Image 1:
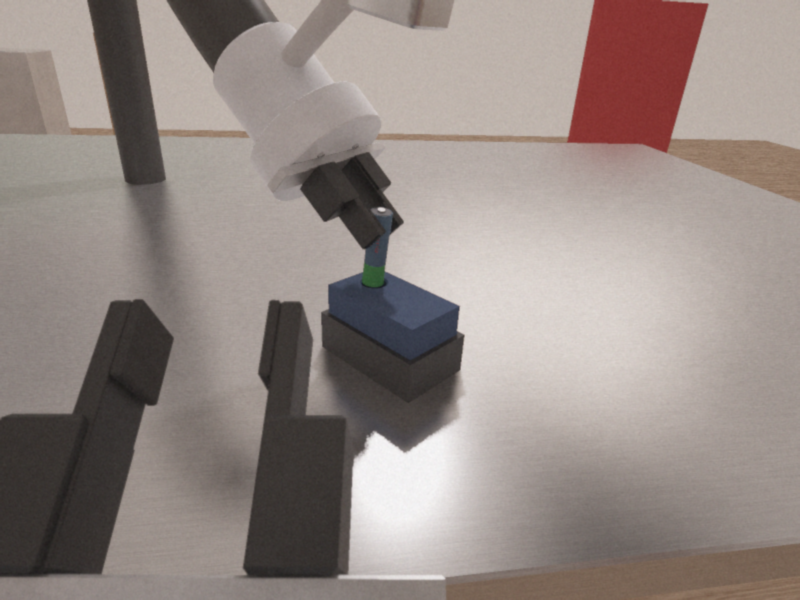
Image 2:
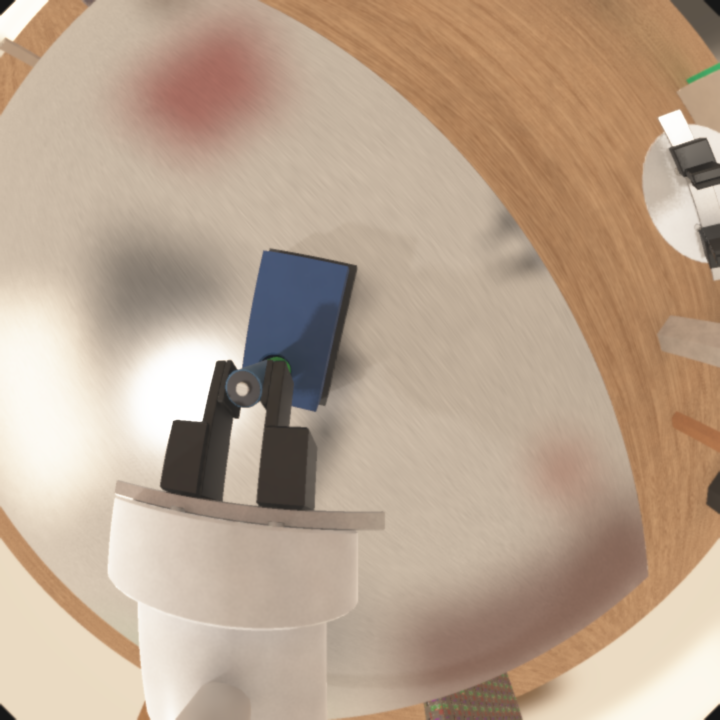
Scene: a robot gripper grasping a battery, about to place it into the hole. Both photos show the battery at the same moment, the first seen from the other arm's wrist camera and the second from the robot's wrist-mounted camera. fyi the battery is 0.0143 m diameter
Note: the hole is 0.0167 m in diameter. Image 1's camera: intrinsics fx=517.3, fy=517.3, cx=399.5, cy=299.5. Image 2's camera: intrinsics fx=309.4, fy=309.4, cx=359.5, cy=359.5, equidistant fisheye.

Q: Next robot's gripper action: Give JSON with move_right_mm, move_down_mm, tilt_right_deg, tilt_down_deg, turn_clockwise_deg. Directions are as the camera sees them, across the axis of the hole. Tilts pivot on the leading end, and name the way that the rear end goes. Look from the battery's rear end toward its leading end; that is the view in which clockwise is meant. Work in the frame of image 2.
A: {"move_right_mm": -2.1, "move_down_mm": 0.0, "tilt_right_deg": -1, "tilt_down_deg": 6, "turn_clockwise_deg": 0}
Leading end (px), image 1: [372, 282]
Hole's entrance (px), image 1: [374, 282]
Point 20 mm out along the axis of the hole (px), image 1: [374, 254]
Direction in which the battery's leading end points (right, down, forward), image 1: [-0.13, 0.84, 0.52]
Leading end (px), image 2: [277, 371]
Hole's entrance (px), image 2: [274, 370]
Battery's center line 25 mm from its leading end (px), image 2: [263, 378]
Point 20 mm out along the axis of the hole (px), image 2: [262, 381]
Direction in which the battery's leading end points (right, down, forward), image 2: [-0.01, -0.09, 1.00]
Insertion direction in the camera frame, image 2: [0.00, -0.20, 0.98]
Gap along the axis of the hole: 0.9 mm
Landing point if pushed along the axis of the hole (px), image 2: [277, 370]
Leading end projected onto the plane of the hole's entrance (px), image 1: [372, 283]
